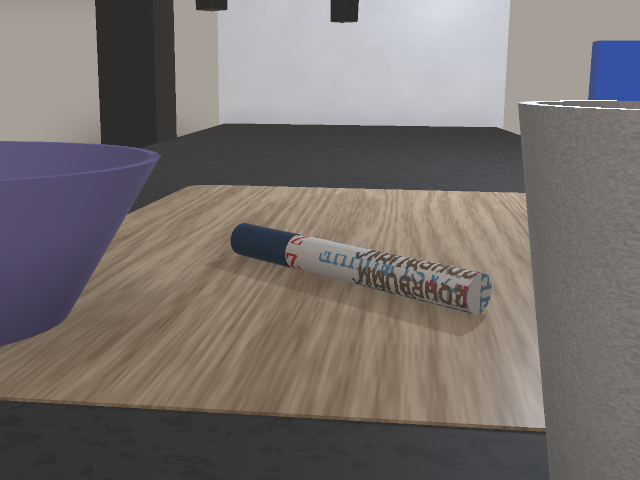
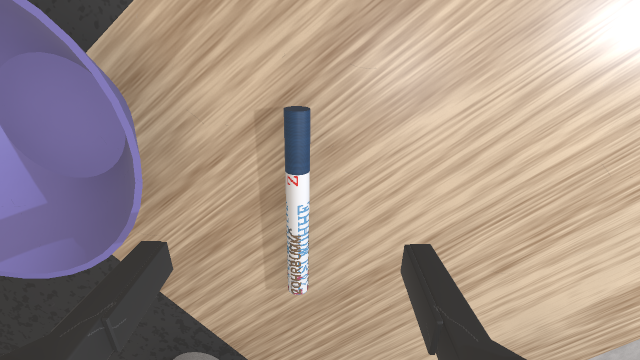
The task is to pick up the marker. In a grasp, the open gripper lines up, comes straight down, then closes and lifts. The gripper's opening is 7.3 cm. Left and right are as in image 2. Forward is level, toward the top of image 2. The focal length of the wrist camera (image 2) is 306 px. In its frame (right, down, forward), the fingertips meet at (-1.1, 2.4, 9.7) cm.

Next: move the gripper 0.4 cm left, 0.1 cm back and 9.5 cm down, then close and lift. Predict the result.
The fingers miss it, and close on air.

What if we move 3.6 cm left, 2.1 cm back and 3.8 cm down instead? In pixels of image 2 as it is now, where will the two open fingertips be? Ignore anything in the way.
(138, 239) and (298, 241)

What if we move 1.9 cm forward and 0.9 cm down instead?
(172, 189) and (401, 192)
